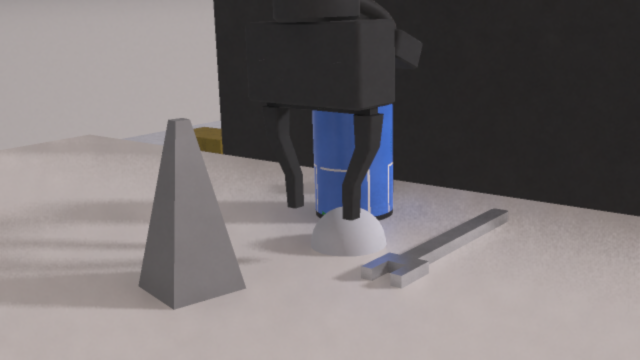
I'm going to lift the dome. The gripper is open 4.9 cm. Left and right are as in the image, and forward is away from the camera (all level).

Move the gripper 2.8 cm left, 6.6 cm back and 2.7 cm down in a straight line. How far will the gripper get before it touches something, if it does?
All the way
